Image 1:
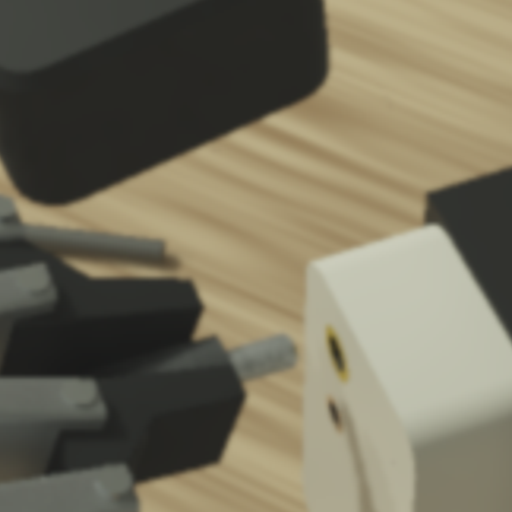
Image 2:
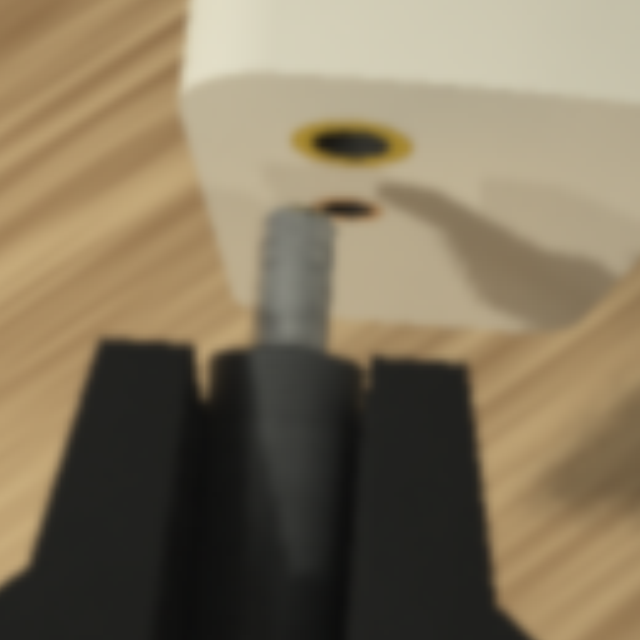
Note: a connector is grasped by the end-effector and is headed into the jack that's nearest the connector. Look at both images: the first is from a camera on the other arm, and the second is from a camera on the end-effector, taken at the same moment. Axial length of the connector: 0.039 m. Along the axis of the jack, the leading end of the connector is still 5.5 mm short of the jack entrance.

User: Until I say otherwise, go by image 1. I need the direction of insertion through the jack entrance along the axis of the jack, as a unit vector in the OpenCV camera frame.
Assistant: [0.93, -0.26, 0.26]
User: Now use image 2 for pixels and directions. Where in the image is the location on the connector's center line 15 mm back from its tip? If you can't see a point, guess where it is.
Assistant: (282, 422)
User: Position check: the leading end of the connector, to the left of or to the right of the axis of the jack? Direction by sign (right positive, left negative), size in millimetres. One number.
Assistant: -3
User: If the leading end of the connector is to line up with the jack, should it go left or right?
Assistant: Right
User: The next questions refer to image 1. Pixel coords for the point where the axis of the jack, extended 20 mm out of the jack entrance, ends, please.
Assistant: (210, 394)
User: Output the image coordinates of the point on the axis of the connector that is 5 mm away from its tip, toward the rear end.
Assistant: (261, 358)
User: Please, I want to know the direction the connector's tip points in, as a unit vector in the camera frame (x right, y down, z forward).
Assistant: [0.93, -0.25, 0.28]
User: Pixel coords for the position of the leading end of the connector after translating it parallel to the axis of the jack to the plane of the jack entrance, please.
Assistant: (327, 337)
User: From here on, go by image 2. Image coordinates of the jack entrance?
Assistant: (351, 144)
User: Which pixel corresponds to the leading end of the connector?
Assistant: (298, 214)
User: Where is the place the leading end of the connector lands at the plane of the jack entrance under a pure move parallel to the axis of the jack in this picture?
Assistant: (303, 142)
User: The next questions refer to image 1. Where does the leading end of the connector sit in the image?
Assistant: (293, 348)
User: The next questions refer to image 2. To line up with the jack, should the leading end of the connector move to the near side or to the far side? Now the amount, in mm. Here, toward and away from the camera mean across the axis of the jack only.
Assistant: 0 mm
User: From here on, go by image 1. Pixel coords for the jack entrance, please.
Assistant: (336, 353)
